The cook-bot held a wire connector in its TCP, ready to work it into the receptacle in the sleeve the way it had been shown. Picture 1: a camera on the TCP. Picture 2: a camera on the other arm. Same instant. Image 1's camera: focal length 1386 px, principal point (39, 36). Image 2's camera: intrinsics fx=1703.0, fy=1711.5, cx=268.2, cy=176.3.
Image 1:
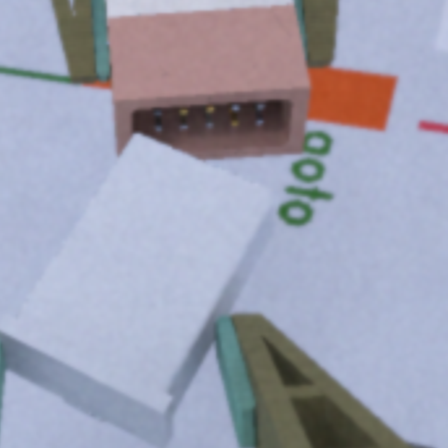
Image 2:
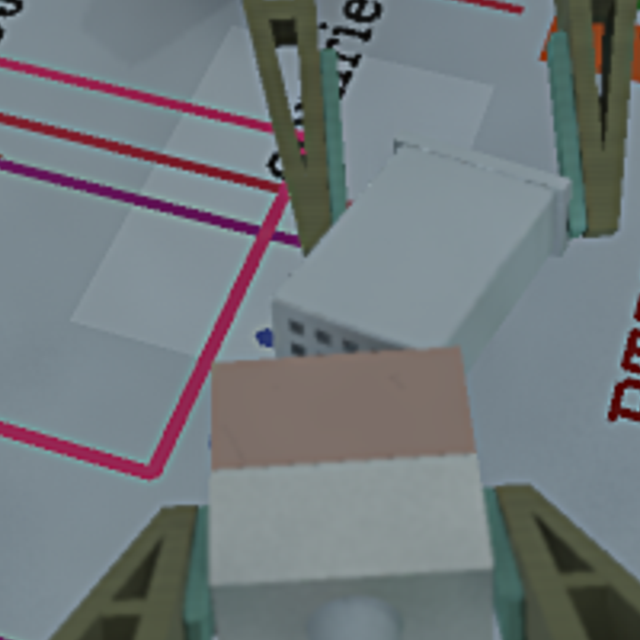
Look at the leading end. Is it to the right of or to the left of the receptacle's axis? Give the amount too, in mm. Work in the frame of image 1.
1.6 mm left
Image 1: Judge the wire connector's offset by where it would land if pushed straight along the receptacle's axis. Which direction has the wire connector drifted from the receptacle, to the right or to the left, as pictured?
It has drifted to the left.
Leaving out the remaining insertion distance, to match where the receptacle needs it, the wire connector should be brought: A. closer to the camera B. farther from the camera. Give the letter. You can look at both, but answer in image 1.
A
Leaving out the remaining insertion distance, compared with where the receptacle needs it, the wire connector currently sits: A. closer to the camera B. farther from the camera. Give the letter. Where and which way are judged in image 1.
B
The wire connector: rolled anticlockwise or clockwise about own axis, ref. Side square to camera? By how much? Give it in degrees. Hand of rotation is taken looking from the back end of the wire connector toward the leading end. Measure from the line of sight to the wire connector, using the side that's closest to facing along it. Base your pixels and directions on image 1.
16° anticlockwise
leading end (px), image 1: (204, 181)
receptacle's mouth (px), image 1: (211, 127)
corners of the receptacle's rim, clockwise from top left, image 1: (130, 109), (293, 98), (288, 145), (132, 156)
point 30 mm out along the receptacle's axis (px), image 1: (243, 362)
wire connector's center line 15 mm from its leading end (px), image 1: (143, 284)
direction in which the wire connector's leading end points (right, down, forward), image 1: [0.51, -0.69, 0.52]
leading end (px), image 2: (351, 359)
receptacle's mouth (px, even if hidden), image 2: (339, 403)
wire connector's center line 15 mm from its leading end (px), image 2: (423, 265)
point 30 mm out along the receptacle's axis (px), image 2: (324, 193)
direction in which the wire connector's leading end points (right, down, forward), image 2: [-0.52, 0.56, -0.65]
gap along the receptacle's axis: 6.7 mm
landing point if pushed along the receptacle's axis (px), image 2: (355, 411)
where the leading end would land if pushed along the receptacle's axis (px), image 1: (198, 134)
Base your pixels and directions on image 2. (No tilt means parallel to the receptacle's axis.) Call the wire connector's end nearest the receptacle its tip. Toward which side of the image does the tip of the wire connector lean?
Left
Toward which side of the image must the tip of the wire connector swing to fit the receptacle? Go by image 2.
Right
